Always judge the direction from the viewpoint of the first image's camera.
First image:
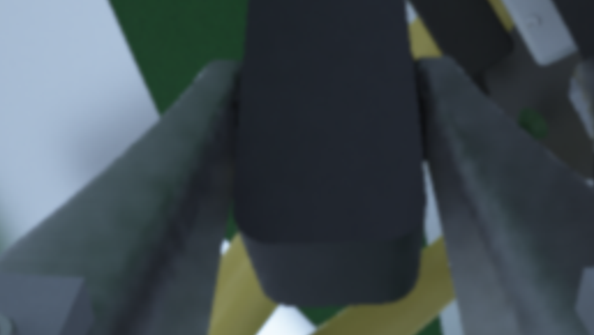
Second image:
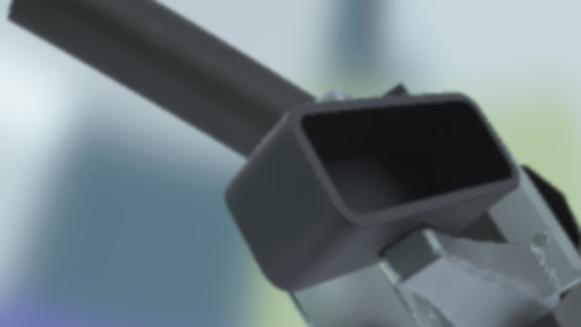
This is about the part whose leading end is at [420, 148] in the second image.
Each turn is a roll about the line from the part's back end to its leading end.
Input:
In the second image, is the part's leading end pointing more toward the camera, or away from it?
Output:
toward
